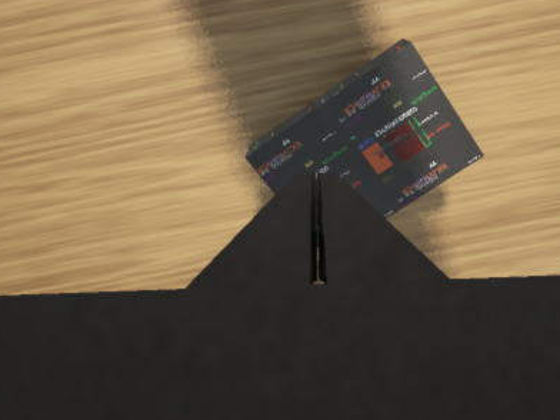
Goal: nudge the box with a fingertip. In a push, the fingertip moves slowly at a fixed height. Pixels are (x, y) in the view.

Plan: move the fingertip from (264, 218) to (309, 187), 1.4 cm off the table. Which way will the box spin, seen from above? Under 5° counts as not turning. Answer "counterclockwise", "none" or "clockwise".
none
